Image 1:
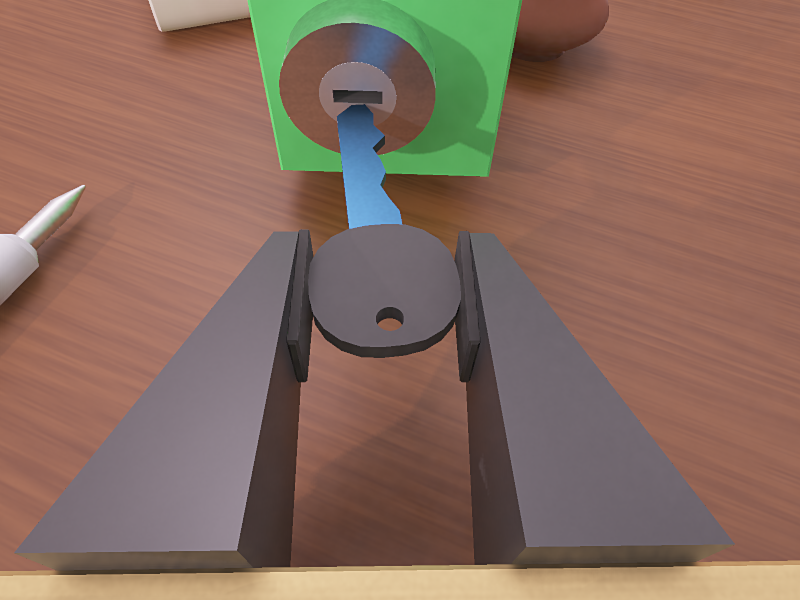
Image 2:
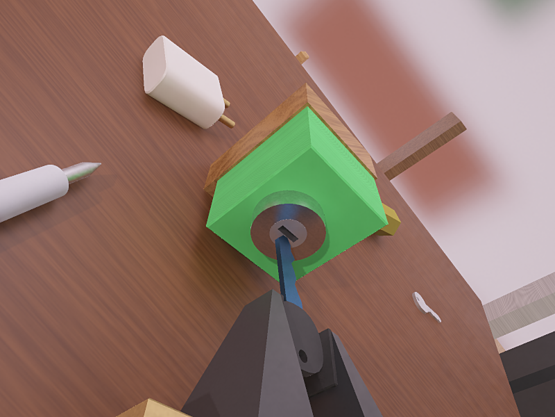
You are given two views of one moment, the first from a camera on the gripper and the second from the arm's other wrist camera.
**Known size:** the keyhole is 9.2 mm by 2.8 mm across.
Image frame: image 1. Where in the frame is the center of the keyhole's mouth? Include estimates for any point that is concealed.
(357, 96)
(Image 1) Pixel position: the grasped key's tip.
(358, 109)
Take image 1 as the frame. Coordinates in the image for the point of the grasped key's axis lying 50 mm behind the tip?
(391, 333)
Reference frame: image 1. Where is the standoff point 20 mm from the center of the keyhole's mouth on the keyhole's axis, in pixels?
(349, 171)
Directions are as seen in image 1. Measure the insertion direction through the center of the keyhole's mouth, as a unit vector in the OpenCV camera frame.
[0.02, -0.82, 0.58]
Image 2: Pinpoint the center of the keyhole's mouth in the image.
(288, 234)
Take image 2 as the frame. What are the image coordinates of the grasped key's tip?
(283, 237)
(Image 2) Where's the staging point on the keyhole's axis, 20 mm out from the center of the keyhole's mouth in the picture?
(288, 271)
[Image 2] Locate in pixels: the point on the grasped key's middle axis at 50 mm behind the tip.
(299, 362)
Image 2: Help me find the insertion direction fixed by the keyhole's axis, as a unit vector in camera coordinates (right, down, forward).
[0.01, -0.59, 0.81]
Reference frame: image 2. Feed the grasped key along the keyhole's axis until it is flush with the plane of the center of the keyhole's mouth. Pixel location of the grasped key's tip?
(283, 237)
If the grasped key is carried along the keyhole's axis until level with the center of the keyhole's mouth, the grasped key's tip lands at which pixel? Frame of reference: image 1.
(358, 107)
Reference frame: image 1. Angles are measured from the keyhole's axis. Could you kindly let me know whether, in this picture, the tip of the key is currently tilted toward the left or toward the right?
The tip is tilted toward the left.
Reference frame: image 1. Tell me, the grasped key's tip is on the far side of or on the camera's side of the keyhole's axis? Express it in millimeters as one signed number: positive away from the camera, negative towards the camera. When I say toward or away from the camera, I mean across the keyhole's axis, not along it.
2
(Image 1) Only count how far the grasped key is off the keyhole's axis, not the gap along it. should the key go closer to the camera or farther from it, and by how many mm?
closer to the camera, 2 mm
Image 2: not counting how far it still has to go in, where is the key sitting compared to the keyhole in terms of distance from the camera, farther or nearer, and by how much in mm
farther, 2 mm
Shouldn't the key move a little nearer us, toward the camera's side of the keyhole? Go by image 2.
Yes
